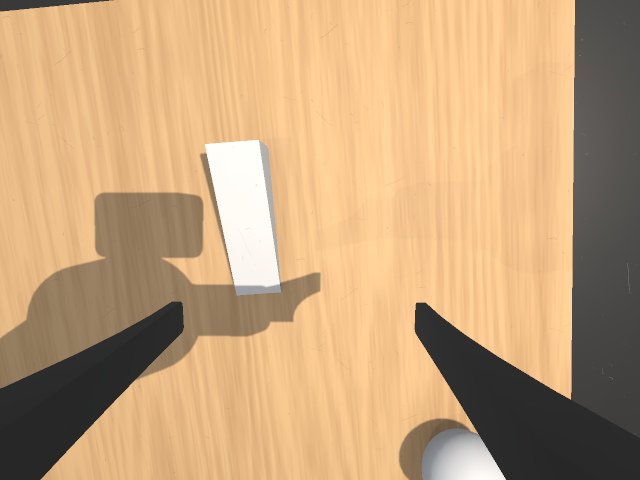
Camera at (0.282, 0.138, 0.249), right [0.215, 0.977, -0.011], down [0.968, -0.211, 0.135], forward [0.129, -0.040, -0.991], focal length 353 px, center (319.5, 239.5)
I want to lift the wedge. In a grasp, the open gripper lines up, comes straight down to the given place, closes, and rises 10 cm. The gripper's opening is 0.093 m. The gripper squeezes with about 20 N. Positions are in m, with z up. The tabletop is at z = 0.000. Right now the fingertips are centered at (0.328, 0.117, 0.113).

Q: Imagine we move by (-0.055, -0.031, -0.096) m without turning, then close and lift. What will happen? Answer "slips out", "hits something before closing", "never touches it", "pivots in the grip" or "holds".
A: holds
